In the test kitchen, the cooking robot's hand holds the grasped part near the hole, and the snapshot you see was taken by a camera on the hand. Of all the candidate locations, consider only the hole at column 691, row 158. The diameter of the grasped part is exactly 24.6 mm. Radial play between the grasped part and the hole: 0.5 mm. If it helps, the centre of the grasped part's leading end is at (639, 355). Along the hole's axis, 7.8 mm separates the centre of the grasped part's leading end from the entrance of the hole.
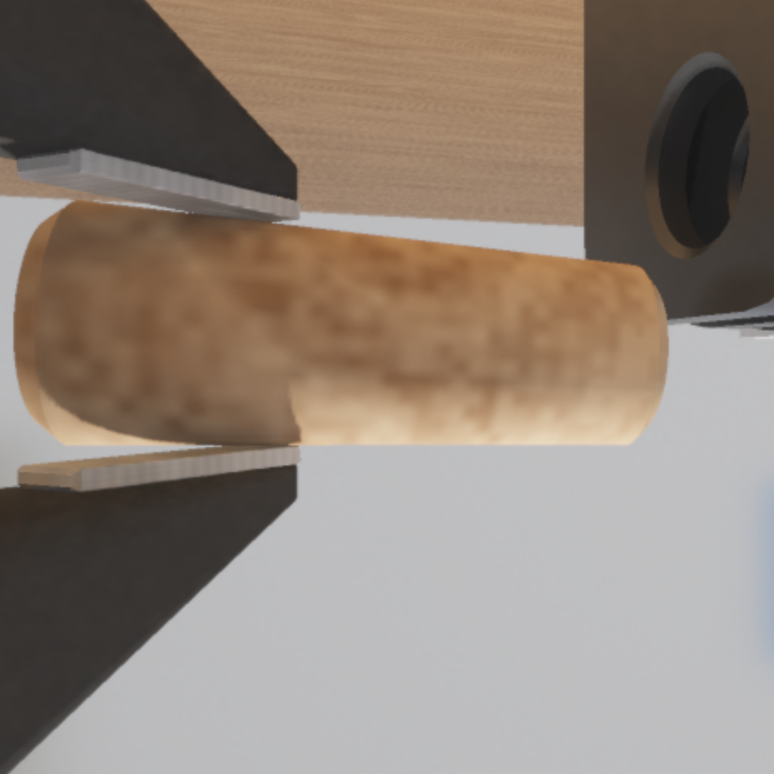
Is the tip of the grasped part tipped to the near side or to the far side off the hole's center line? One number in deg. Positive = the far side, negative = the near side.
-7.2

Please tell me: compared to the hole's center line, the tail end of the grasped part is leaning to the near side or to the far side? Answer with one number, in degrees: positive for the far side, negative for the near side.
+7.2

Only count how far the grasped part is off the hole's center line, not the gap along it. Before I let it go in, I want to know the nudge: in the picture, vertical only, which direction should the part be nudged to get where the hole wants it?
Up

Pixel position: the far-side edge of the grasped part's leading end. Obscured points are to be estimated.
(616, 345)

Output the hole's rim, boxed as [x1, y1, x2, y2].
[649, 64, 742, 247]

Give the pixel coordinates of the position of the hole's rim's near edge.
(741, 152)

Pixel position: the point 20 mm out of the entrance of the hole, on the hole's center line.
(557, 132)

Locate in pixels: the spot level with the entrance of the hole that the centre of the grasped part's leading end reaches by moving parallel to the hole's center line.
(688, 356)
